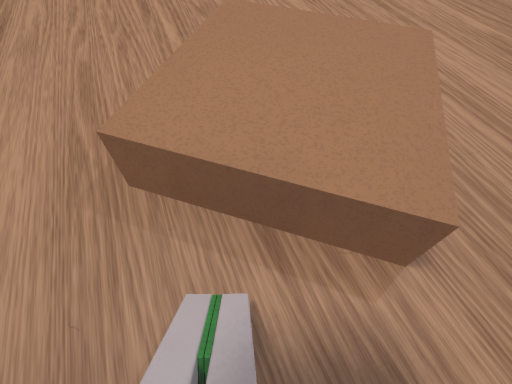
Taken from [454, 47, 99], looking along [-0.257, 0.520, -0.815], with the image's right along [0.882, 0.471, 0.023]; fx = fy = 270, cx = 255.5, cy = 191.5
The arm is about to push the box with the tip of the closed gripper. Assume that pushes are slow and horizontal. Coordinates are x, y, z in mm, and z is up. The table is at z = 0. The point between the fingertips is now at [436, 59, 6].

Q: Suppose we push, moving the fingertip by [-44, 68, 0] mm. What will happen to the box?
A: It slides, and turns clockwise by about 20° (seen from above).

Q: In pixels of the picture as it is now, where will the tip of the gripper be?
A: [218, 135]

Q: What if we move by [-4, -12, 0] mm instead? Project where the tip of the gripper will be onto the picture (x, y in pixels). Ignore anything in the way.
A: [183, 341]
